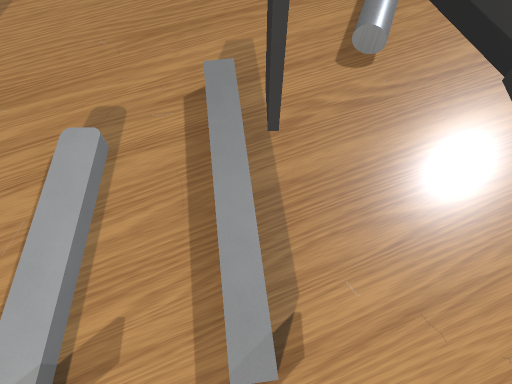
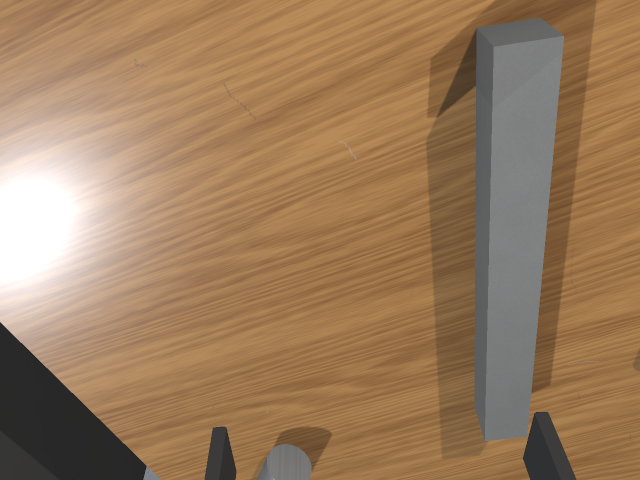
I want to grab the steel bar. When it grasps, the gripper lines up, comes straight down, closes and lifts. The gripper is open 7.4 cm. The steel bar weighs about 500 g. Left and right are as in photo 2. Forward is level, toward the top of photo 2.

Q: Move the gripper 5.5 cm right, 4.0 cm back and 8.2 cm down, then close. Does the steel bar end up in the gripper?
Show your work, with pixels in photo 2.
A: Open fingertips: (396, 330) and (577, 321)
Their height above the table: 0.5 cm
Way in: clear.
The fingers overlap it by 1.4 cm from their tips.
Width at the pads: 1.9 cm
Once gripped, the pads press on it head-on.
Weight: about 500 g
Center of mass: (506, 272), 3.2 cm horizontally from the middle of where it's gripped
The pads can hold that.
Answer: Yes
